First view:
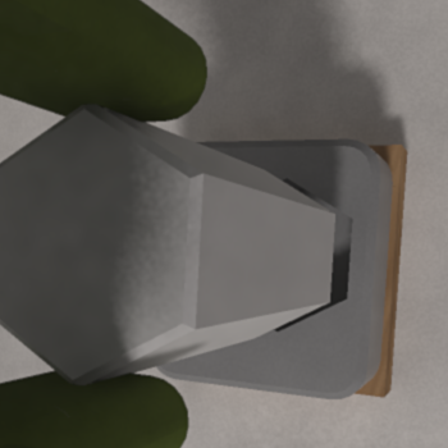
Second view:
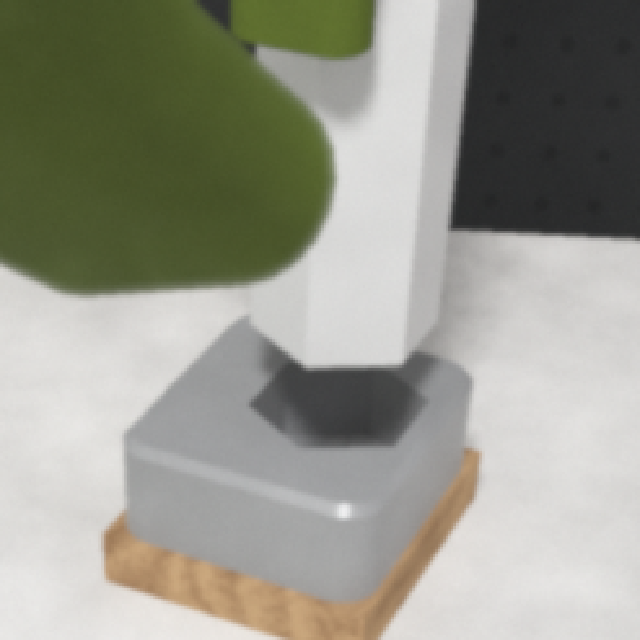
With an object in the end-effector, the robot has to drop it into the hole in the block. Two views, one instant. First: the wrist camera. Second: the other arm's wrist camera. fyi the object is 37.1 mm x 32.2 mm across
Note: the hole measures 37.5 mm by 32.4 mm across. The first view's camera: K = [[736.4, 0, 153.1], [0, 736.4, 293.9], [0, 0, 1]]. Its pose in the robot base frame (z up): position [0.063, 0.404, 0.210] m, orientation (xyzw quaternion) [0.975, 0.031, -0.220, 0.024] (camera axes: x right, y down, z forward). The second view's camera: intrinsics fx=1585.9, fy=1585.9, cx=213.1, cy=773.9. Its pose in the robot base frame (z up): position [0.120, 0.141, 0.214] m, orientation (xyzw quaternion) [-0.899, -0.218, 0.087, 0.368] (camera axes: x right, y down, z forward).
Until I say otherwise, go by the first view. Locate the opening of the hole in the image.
[282, 255]
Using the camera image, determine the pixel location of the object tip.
[261, 254]
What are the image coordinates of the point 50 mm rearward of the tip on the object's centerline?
[167, 250]
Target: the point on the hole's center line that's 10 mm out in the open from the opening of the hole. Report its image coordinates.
[270, 255]
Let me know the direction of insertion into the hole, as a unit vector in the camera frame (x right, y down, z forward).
[0.43, -0.03, 0.90]
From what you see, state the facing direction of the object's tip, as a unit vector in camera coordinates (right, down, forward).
[0.43, -0.03, 0.90]
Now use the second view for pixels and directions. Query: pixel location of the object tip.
[344, 327]
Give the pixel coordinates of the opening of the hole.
[338, 402]
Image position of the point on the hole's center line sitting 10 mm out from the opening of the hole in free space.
[341, 359]
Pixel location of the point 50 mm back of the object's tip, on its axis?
[361, 70]
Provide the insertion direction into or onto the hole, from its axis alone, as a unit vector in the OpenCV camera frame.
[0.00, 0.70, 0.71]
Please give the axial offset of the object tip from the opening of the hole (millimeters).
17.2 mm
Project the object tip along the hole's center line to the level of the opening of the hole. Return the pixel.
[338, 402]
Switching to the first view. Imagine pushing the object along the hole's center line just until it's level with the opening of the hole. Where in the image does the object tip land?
[282, 255]
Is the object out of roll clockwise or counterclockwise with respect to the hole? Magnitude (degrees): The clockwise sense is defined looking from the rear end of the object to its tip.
0°
